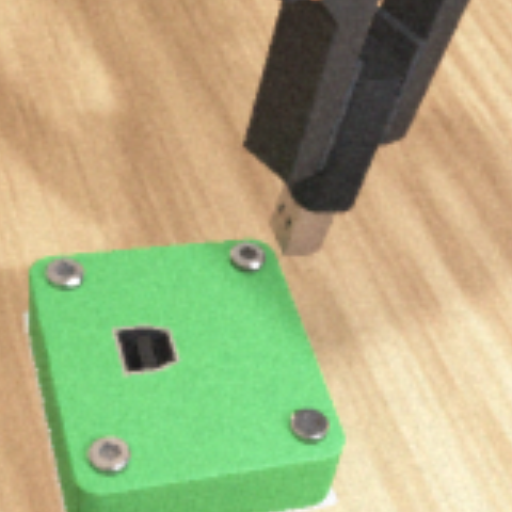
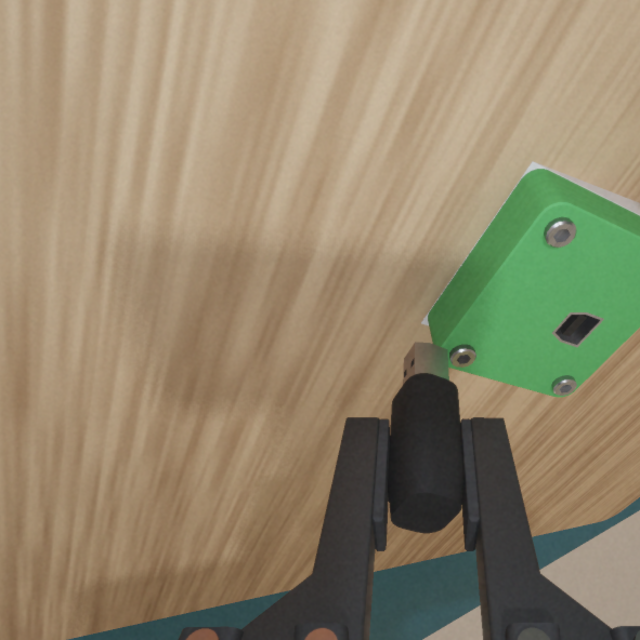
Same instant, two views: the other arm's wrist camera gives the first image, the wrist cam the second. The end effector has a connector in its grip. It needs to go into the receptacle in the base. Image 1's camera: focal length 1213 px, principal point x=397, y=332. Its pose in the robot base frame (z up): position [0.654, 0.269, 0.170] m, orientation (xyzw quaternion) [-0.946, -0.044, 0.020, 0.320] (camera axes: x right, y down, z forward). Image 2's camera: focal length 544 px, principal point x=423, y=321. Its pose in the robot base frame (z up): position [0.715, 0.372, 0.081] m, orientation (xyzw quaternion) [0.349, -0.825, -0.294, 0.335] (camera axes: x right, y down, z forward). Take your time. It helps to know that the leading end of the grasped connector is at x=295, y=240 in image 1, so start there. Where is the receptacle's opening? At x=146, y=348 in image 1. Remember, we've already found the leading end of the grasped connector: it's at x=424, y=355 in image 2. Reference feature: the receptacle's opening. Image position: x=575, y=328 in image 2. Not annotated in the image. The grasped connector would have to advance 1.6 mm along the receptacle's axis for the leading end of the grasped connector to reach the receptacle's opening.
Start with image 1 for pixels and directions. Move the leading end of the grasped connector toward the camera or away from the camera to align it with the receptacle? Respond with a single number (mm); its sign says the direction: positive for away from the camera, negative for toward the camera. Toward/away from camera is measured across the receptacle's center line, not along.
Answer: -28
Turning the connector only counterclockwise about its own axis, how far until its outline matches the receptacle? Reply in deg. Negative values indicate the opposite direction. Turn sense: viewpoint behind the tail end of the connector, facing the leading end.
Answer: -2
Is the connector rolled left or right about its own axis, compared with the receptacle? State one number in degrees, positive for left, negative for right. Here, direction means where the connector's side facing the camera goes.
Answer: -2
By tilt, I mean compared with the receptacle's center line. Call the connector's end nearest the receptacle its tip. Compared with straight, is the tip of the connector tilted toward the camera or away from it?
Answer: The tip is tilted 4° toward the camera.
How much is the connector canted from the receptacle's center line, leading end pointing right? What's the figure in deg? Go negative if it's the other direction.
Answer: -7
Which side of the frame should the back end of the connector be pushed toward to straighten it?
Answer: Left
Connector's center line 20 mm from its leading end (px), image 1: x=330, y=149
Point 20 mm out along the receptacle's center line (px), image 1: x=156, y=258
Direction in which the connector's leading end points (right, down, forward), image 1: [-0.34, 0.68, 0.65]
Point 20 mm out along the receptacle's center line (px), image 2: x=610, y=396
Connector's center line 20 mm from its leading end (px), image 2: x=424, y=427
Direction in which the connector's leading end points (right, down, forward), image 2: [0.00, -0.65, 0.76]
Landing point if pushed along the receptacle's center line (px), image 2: x=423, y=350
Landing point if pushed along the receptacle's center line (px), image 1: x=293, y=247
